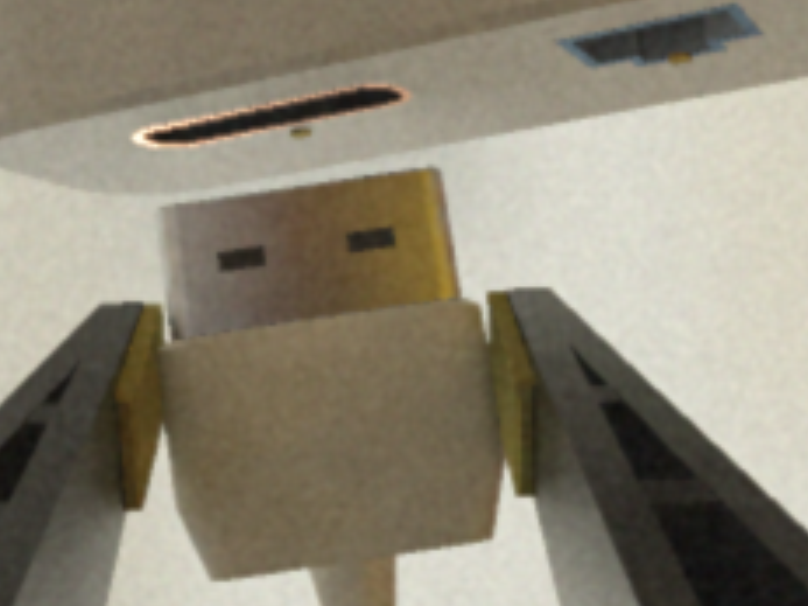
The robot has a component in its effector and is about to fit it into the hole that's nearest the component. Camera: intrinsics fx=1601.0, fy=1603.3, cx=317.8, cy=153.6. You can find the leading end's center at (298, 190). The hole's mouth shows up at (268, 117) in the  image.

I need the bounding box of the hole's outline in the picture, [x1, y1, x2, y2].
[142, 86, 400, 144]
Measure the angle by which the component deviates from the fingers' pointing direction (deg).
66 deg
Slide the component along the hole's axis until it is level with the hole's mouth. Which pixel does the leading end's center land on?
(292, 102)
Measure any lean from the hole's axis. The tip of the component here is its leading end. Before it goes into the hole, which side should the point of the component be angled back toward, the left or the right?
It should be angled back toward the right.
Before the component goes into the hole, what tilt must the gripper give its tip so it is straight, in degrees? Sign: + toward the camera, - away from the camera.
-4°
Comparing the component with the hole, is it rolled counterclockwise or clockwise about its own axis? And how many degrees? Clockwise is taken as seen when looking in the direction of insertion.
clockwise, 26 deg
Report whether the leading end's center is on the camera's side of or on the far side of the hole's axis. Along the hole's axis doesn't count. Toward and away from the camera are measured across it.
camera's side
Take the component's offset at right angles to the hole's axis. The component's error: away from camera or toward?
Toward the camera.
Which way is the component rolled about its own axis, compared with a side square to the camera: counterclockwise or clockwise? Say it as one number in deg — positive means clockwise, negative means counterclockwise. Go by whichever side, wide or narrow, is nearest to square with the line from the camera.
0
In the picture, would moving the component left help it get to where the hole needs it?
Yes
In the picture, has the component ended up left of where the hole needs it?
No
